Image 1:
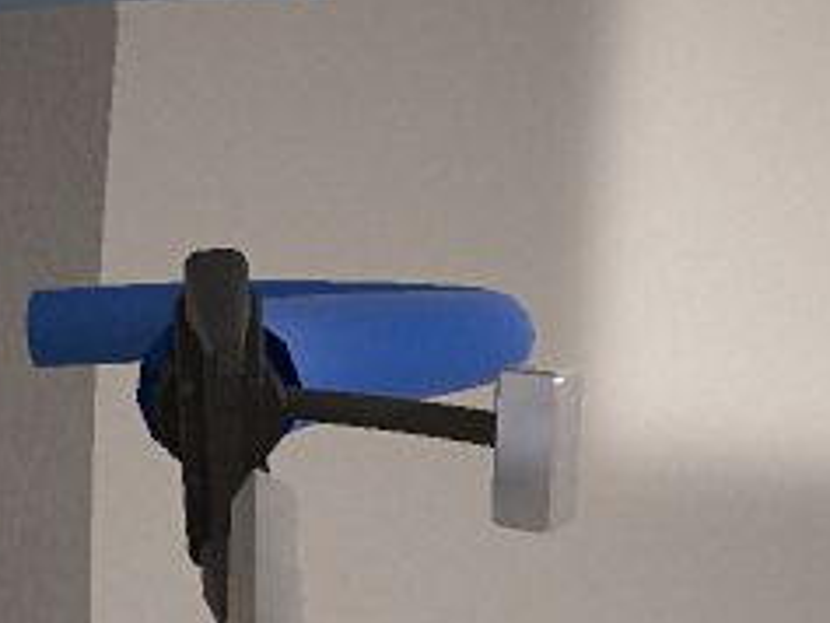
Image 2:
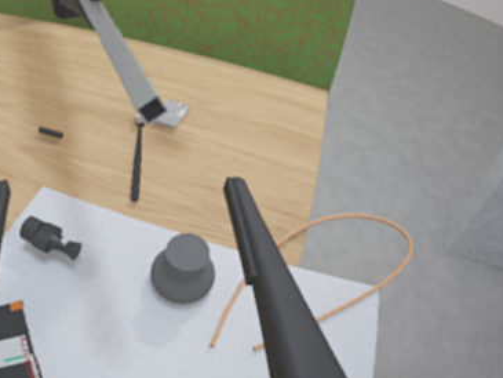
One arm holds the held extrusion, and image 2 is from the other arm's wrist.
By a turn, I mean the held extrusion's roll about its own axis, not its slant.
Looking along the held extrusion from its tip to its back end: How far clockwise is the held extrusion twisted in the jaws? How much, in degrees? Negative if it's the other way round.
-30
